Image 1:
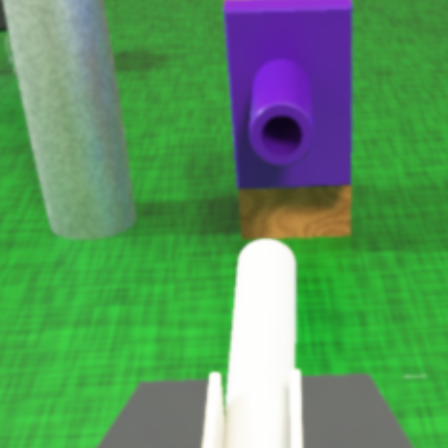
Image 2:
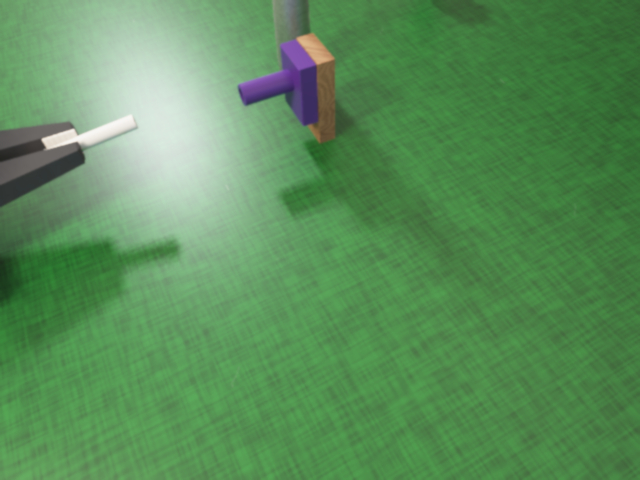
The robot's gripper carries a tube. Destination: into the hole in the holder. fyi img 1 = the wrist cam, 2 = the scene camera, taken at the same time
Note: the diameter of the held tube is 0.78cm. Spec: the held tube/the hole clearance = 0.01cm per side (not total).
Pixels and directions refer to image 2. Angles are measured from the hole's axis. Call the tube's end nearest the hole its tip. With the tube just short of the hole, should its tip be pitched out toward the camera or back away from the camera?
Back away from the camera
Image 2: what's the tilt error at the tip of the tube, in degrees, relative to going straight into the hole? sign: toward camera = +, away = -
+5°
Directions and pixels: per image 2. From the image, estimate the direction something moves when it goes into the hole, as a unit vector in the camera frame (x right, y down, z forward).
[0.90, -0.36, 0.24]
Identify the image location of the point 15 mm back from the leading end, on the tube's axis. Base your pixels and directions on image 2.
(108, 132)
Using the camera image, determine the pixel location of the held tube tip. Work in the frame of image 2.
(135, 121)
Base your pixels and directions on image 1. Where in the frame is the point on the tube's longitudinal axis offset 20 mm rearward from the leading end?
(262, 357)
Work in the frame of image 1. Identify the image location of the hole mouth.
(281, 135)
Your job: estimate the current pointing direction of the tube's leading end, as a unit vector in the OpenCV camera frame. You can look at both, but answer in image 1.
[-0.01, -0.68, 0.73]
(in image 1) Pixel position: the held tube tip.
(267, 264)
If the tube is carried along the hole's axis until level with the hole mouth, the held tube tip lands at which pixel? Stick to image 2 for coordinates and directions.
(239, 89)
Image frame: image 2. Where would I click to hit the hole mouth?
(241, 95)
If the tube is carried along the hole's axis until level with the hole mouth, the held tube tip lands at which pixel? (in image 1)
(270, 121)
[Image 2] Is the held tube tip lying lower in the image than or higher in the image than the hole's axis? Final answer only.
Higher
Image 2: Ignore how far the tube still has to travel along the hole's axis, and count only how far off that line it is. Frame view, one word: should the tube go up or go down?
down
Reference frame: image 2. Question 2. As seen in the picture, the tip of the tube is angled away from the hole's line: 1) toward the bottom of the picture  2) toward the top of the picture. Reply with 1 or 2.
2
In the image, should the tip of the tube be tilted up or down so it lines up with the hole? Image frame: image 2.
down
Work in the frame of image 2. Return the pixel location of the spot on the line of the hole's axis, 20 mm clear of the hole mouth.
(207, 105)
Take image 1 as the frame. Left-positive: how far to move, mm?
-2 mm
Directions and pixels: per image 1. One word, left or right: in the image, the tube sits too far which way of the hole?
left
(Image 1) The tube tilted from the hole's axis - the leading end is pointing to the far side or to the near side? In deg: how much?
7 degrees to the near side
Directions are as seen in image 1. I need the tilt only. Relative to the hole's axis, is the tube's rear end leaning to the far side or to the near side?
Far side
